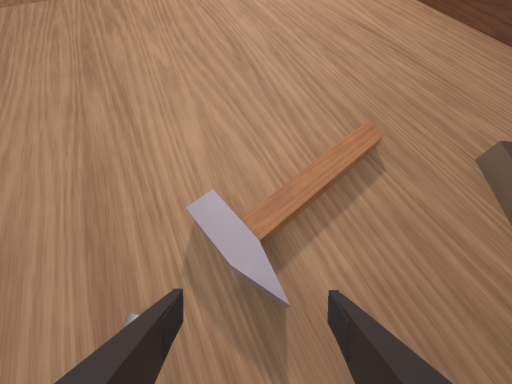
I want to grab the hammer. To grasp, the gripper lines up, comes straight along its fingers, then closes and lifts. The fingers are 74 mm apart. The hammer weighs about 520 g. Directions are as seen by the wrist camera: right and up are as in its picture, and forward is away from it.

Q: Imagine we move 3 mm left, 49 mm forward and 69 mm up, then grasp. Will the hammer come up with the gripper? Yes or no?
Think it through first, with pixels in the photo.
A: Open fingertips: (201, 177) and (302, 178)
Their height above the table: 52 mm
Way in: clear.
Between the pads: nothing. They close 34 mm short of it.
Answer: No

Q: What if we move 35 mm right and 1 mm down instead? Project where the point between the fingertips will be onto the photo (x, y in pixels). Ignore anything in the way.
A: (322, 307)

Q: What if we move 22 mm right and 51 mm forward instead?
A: (285, 270)

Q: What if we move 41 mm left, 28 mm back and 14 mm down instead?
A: (150, 380)

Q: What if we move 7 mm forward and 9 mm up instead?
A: (255, 282)
